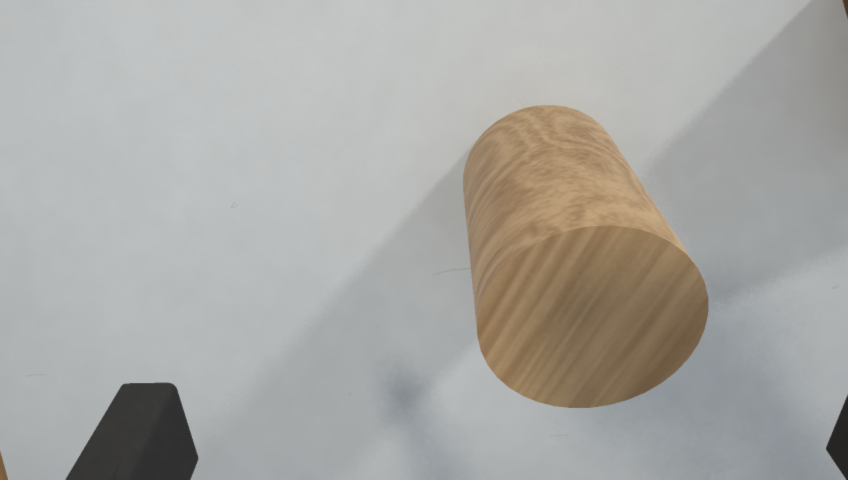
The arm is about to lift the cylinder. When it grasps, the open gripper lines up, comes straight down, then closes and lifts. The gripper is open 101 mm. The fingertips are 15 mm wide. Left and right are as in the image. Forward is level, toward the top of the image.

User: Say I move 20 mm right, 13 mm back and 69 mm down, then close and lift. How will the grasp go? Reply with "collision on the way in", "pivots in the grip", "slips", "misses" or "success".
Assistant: success

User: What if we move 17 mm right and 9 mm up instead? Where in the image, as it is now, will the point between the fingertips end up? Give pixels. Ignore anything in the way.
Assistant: (635, 464)

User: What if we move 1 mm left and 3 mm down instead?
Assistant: (499, 402)

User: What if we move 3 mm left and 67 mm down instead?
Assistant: (467, 213)

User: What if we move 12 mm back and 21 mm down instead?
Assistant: (493, 381)
